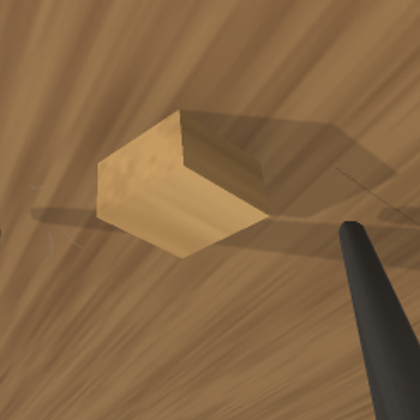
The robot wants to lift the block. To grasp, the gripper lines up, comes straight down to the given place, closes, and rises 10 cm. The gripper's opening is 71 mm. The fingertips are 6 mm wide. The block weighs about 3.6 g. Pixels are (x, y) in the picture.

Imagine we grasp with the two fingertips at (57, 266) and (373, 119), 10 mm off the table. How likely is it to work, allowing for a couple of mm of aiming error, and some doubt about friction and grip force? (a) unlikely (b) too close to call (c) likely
b
